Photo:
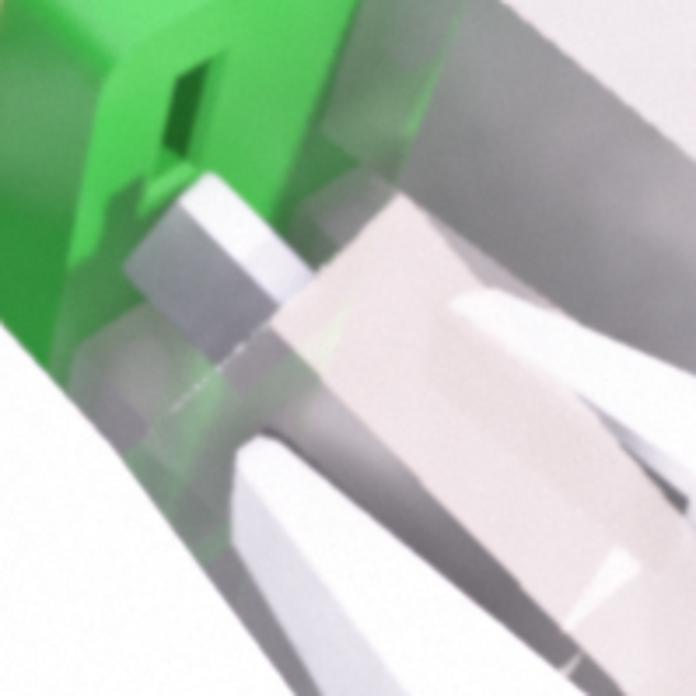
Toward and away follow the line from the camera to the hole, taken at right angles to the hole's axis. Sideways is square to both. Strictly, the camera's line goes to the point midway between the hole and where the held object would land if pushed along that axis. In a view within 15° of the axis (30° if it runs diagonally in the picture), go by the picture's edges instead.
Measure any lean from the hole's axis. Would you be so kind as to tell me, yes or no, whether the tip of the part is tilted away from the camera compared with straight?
No
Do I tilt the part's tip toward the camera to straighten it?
No.
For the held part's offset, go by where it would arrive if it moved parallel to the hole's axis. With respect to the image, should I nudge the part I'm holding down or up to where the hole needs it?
up
